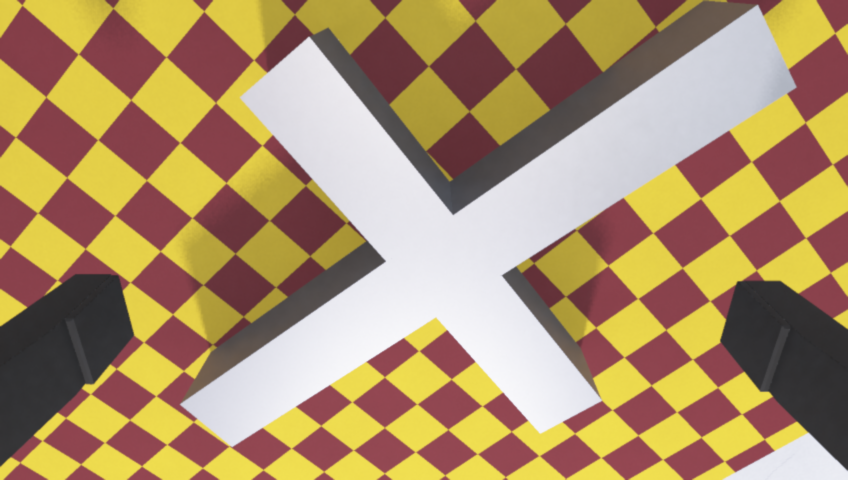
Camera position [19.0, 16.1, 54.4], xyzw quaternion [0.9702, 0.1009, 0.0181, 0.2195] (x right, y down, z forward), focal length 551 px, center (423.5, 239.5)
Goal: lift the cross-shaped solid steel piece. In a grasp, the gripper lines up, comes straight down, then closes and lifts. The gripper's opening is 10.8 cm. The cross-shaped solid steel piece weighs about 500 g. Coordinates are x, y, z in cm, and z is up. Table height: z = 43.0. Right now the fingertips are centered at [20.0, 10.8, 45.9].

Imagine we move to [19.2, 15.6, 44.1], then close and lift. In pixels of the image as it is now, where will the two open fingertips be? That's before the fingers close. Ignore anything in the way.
[124, 7] and [752, 12]

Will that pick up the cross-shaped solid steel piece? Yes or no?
No
